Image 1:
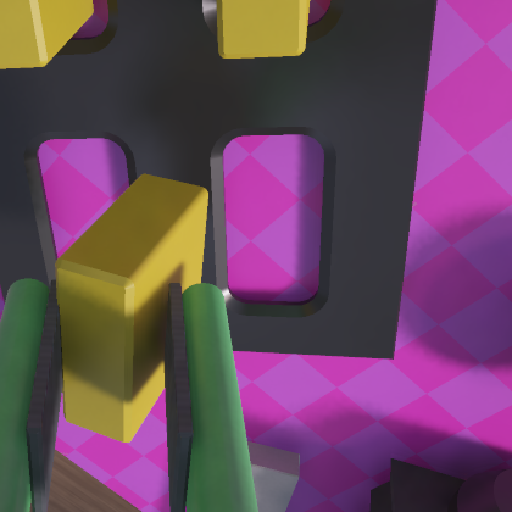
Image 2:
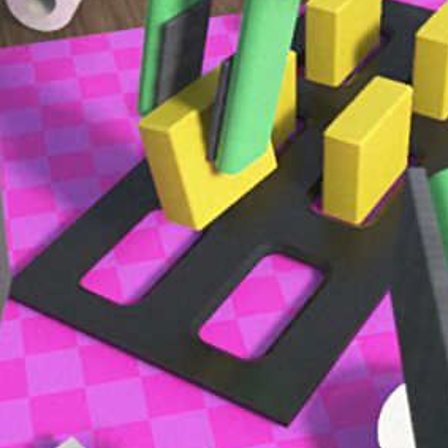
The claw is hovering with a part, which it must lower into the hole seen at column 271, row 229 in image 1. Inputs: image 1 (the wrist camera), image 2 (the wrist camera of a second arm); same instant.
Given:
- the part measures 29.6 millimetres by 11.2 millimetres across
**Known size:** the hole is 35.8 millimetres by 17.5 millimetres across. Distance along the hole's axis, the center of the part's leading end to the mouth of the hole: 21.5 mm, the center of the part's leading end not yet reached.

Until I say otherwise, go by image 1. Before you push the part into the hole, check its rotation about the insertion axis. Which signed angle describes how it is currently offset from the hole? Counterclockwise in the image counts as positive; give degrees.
-7.3°
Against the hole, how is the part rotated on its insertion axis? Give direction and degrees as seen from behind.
Clockwise 7.3°
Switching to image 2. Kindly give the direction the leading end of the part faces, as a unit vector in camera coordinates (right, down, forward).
[0.23, 0.83, 0.51]
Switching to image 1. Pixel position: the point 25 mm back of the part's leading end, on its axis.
(100, 350)
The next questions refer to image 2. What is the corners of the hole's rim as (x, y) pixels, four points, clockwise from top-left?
(269, 242), (330, 266), (255, 359), (191, 331)
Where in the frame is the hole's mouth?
(262, 298)
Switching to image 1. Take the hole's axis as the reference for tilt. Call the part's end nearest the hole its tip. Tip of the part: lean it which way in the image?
Left
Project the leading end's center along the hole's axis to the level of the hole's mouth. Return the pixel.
(191, 197)
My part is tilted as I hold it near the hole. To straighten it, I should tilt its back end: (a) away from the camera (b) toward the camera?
b
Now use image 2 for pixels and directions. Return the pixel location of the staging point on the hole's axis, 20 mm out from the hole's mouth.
(261, 236)
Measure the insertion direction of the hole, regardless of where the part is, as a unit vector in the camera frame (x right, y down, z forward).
[0.05, 0.77, 0.64]
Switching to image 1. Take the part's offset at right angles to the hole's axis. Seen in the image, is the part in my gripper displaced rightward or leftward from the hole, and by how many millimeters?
Leftward, 16 mm
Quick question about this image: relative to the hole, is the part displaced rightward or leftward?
It's displaced leftward.
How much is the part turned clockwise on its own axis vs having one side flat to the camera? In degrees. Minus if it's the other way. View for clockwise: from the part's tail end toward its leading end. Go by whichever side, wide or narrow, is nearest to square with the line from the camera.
-28.2
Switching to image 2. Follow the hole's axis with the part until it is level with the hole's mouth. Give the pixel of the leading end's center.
(226, 261)
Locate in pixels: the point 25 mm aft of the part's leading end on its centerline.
(198, 103)
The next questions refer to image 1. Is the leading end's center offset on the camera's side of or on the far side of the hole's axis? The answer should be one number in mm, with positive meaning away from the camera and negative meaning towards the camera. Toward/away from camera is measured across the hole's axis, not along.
-3
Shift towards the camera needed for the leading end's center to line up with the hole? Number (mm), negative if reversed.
-3
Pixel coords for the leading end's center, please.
(171, 259)
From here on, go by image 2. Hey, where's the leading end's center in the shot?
(222, 195)
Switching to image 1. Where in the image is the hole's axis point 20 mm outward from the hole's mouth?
(263, 290)
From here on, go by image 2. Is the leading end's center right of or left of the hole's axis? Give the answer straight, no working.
left
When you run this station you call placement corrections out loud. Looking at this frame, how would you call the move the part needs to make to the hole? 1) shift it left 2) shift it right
2
